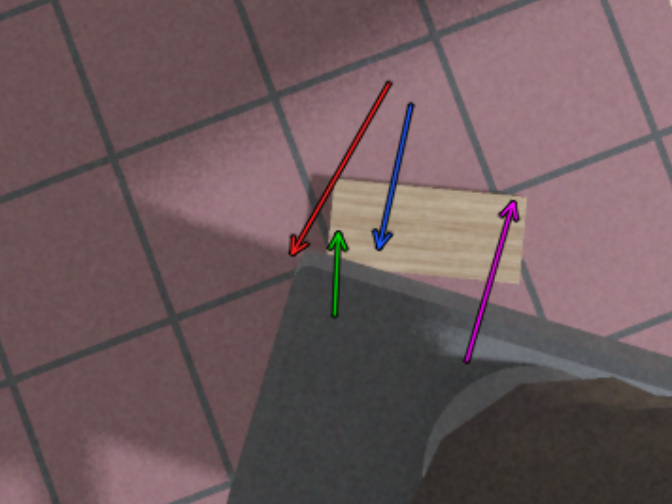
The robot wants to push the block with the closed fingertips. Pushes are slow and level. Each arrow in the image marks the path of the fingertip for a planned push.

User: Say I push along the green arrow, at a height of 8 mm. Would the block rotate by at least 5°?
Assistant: Yes
